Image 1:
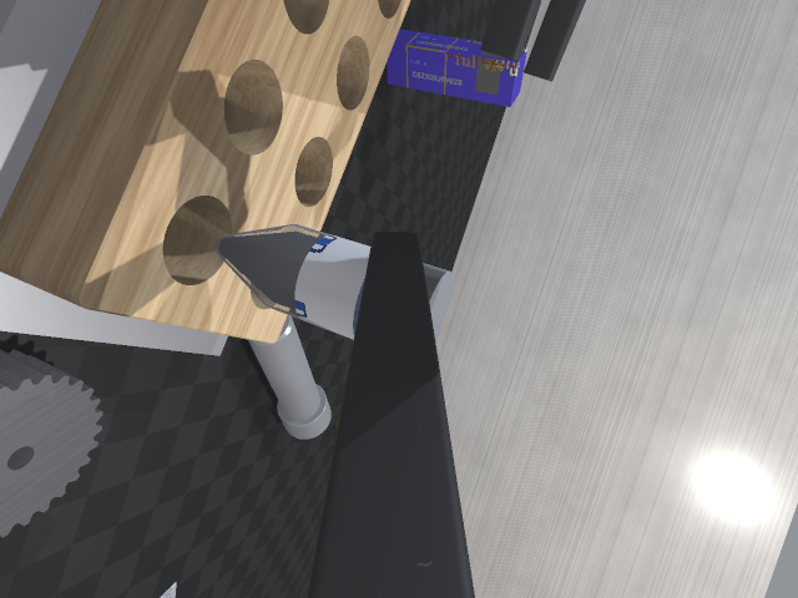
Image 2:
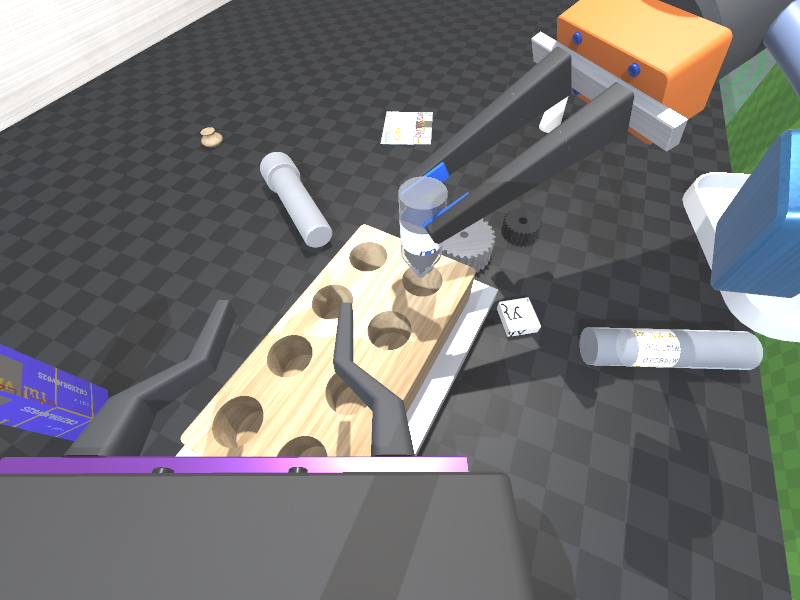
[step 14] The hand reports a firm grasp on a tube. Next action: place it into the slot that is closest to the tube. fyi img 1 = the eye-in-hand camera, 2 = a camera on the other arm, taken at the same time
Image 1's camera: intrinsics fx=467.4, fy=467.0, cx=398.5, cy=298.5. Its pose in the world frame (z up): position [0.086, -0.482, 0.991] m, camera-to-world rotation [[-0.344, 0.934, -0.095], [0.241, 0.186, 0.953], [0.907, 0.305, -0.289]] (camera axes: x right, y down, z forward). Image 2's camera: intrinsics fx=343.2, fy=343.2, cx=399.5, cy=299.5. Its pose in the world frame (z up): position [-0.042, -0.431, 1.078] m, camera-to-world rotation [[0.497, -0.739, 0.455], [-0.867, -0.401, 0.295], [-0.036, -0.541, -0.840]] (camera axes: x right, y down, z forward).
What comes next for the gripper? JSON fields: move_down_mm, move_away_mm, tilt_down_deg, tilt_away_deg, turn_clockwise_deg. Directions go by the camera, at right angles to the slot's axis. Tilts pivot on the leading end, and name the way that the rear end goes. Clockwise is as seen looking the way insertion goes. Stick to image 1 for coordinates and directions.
{"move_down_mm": 0.9, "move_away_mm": -0.7, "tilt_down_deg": 0, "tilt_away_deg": 0, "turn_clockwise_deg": 0}
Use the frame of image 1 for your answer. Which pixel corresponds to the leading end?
[222, 245]
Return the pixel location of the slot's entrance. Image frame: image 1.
[200, 241]
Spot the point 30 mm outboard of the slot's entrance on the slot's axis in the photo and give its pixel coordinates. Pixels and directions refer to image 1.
[288, 271]
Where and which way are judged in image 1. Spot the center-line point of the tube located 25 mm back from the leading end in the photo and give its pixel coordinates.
[297, 270]
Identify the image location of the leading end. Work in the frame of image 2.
[420, 274]
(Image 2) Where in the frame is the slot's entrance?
[422, 279]
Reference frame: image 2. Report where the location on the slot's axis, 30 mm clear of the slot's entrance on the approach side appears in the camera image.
[423, 249]
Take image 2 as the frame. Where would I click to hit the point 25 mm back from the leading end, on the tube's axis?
[421, 247]
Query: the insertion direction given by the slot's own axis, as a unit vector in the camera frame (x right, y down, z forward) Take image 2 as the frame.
[0.04, 0.54, 0.84]
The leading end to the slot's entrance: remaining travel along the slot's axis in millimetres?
7.0 mm
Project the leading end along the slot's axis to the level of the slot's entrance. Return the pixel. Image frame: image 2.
[420, 280]
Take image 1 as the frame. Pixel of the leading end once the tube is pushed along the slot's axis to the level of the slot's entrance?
[203, 238]
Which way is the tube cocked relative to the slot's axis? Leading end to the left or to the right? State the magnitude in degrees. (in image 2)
0 degrees
